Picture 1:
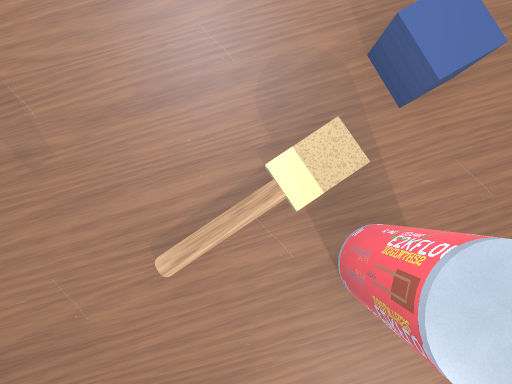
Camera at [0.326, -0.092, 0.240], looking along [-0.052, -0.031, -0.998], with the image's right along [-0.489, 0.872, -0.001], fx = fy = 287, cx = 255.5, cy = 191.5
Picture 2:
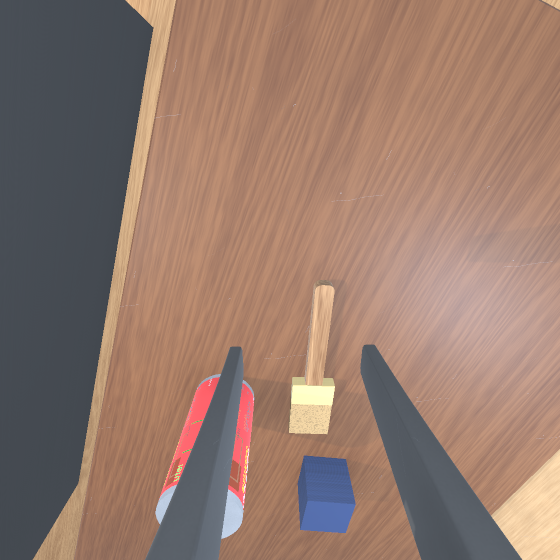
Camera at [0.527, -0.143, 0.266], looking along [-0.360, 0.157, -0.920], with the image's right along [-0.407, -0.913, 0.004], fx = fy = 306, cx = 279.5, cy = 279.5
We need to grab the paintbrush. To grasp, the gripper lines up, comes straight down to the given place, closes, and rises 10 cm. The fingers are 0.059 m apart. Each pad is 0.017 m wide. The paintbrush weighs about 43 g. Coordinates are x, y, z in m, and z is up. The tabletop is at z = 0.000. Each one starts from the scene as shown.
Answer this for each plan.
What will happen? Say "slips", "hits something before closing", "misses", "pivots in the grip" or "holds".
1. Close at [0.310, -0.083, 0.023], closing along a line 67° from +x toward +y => misses
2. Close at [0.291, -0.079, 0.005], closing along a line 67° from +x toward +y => holds
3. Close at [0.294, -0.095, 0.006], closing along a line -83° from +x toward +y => hits something before closing
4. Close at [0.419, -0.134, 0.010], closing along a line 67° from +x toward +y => misses
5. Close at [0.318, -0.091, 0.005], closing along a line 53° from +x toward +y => holds
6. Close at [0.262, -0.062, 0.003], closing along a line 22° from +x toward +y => hits something before closing
